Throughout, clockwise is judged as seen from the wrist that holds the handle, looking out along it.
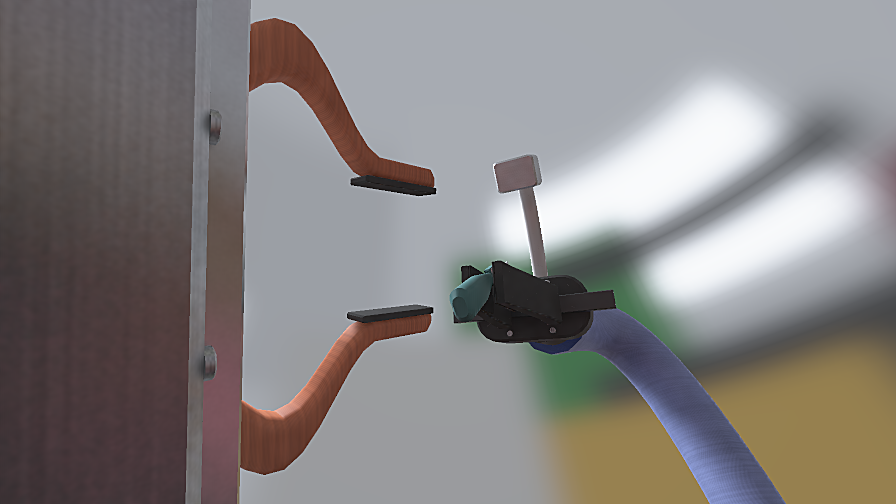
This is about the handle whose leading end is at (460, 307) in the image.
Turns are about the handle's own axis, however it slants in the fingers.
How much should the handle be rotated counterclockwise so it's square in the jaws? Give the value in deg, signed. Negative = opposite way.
+10

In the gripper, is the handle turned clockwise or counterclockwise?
Clockwise
